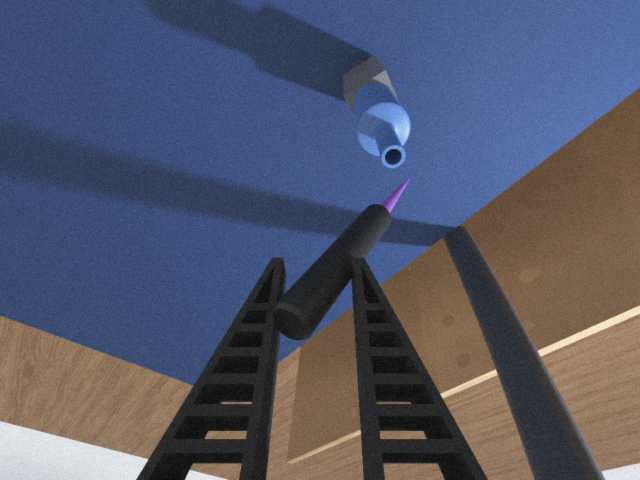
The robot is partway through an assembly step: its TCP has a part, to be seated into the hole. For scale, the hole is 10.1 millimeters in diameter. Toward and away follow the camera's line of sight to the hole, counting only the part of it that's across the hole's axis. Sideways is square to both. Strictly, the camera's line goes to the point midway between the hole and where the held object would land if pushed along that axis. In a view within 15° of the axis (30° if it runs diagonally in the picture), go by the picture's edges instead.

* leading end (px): [408, 179]
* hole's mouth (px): [393, 157]
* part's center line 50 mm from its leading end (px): [375, 219]
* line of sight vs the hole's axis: 23°
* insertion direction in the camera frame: [0.04, -0.60, 0.80]
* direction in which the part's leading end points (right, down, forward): [0.46, -0.45, 0.77]
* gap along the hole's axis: 36.4 mm
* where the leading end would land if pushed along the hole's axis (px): [397, 152]
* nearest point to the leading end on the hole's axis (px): [403, 184]
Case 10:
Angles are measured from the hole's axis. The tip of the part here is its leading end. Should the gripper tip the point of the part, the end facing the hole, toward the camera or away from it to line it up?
Toward the camera
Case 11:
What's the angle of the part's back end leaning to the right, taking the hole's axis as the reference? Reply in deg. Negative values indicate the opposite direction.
-19
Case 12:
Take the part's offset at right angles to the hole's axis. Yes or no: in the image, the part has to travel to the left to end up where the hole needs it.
Yes
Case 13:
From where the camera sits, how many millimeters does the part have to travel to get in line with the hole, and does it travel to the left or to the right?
3.0 mm, to the left
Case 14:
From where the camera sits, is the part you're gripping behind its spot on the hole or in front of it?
In front
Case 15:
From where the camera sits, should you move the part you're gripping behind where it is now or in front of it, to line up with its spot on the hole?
Behind
